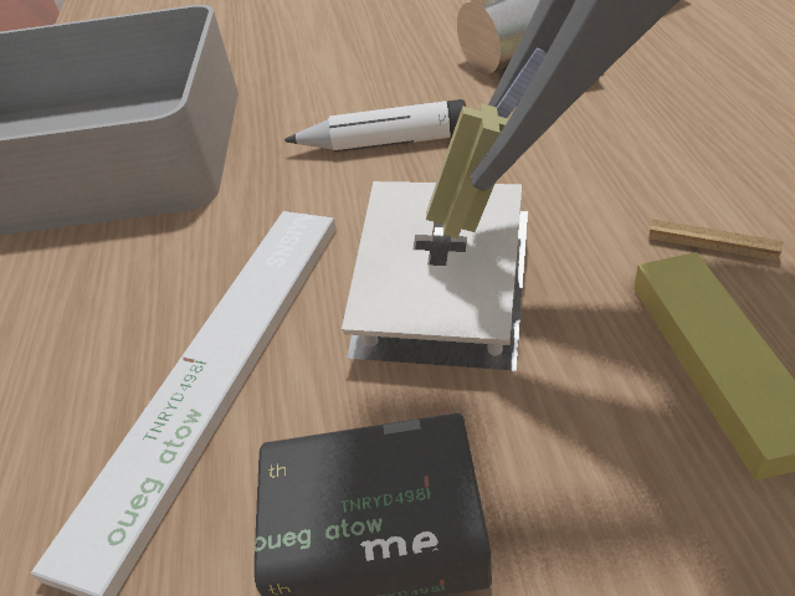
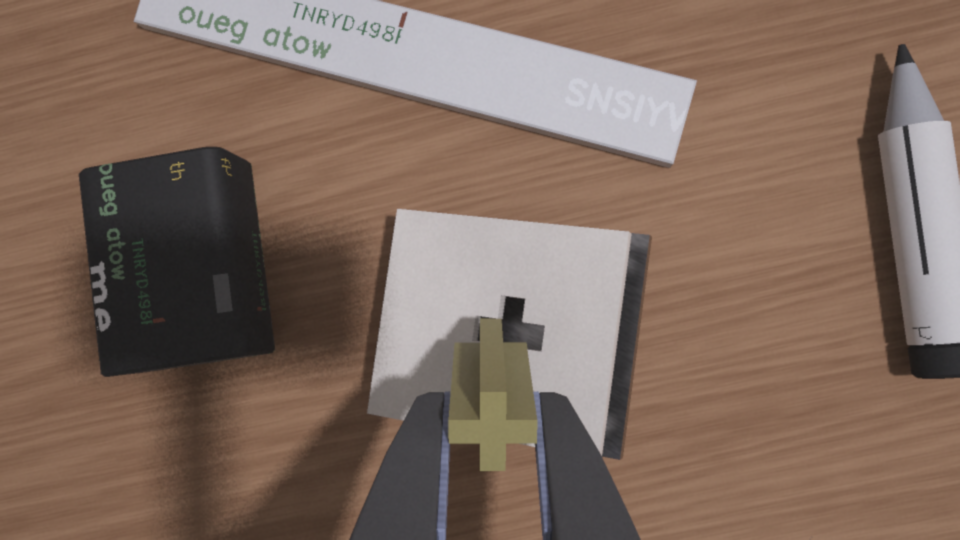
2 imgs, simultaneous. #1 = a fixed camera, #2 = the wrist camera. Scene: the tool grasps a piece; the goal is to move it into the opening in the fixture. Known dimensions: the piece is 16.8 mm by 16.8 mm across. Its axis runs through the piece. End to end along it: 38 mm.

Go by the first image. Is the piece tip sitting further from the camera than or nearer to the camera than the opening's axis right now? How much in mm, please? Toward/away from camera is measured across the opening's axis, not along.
1 mm nearer
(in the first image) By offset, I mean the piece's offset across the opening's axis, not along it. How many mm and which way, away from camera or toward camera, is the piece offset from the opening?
1 mm toward the camera.
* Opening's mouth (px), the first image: (439, 243)
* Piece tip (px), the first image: (450, 222)
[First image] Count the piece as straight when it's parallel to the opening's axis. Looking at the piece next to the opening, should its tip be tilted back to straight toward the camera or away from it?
Its tip should be tilted back away from the camera.
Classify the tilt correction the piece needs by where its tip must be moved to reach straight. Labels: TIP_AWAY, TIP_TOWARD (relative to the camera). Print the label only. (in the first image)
TIP_AWAY
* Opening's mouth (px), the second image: (508, 333)
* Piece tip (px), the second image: (490, 352)
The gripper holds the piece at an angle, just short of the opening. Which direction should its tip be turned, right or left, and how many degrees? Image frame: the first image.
Right, 25 degrees
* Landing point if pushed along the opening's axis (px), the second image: (506, 352)
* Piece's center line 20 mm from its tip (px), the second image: (491, 389)
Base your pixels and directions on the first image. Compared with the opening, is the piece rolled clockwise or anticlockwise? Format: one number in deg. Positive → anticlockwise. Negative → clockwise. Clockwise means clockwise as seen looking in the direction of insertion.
4
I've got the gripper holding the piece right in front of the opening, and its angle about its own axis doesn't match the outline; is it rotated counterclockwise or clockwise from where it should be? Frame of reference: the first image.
It's rotated 4° counterclockwise from where it should be.
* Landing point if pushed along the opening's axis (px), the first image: (453, 243)
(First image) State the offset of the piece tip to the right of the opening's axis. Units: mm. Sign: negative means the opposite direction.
5
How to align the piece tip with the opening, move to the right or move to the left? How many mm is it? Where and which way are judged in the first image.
5 mm left
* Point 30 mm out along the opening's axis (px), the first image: (429, 187)
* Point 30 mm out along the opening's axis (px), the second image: (464, 330)
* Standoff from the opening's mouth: 12 mm
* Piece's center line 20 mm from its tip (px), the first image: (470, 170)
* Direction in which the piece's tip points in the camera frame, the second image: [0.00, -0.30, 0.95]
